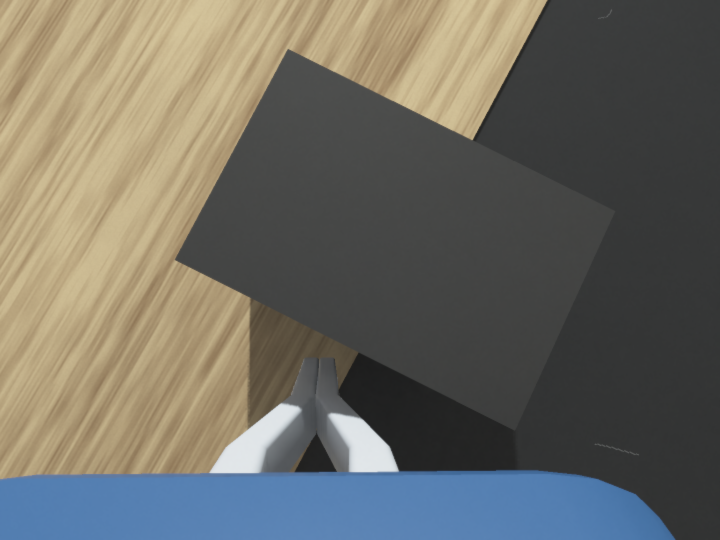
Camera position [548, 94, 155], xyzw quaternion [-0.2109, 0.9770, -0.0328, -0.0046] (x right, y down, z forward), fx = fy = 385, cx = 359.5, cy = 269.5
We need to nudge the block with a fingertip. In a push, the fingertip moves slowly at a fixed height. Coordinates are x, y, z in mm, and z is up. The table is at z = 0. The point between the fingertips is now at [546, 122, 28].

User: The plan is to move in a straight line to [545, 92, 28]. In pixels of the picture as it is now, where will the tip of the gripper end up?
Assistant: [360, 292]

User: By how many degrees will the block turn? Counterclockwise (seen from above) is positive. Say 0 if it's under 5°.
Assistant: 0

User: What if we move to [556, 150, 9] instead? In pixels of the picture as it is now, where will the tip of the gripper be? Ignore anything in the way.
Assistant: [267, 425]

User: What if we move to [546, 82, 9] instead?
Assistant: [368, 267]

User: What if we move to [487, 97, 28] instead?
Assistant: [517, 379]
